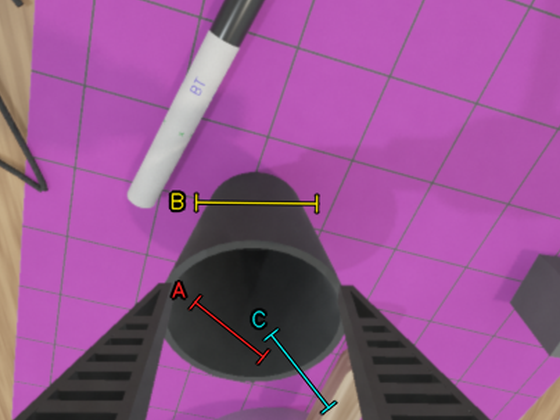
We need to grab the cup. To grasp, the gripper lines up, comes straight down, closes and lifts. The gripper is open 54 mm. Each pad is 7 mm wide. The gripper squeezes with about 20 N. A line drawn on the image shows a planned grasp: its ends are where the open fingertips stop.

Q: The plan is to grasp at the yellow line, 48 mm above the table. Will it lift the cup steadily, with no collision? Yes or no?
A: No
